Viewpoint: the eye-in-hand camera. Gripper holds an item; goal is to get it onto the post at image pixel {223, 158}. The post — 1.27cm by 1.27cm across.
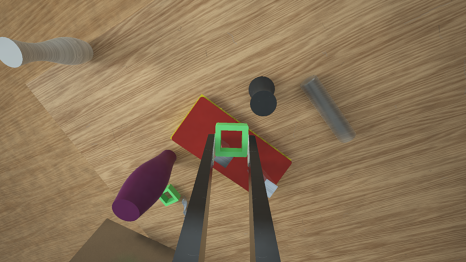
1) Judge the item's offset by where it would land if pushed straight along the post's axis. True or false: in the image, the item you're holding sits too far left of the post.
False
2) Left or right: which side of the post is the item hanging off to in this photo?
right
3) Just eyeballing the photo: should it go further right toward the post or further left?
It should go further left.
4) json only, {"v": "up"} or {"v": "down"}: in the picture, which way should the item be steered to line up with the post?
{"v": "down"}
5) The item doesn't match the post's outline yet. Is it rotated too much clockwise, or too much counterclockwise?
It's rotated too much counterclockwise.
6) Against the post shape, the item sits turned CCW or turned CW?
CCW
